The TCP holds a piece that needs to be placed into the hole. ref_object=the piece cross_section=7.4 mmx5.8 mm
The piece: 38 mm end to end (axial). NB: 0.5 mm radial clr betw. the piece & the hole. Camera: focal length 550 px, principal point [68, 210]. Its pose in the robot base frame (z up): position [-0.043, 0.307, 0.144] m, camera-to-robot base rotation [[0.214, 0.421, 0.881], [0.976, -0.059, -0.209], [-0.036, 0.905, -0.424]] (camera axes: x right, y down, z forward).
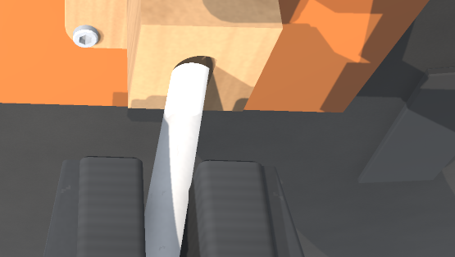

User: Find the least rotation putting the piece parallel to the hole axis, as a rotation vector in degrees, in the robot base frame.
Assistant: [-11, 2, 0]

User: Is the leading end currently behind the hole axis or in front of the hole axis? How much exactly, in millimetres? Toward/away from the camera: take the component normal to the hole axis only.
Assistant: Behind, 0.2 mm

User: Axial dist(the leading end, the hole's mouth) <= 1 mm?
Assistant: Yes

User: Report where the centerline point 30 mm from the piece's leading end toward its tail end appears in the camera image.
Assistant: [165, 236]

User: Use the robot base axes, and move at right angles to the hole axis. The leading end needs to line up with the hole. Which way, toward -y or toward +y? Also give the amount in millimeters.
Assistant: +y, 0.8 mm

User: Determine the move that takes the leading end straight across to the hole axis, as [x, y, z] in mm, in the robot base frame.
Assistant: [-0.2, 0.8, 0.0]

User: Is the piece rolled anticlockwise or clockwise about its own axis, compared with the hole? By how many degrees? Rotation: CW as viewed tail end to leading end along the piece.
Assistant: 0°

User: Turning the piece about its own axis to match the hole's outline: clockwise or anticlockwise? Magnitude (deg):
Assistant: 0°

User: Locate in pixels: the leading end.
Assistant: [192, 77]

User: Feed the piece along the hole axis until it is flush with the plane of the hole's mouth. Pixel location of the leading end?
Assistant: [192, 73]

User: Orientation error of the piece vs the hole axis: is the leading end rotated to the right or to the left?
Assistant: Right

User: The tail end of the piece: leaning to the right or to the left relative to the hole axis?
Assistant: Left

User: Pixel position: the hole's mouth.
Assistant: [197, 72]

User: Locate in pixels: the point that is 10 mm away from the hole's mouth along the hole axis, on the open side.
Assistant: [201, 121]

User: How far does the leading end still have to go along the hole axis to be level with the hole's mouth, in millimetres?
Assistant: 0.9 mm

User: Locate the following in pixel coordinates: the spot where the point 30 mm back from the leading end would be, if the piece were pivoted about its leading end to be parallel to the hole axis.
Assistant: [205, 240]

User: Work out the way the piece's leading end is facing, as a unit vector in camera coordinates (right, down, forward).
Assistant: [0.23, -0.88, 0.41]
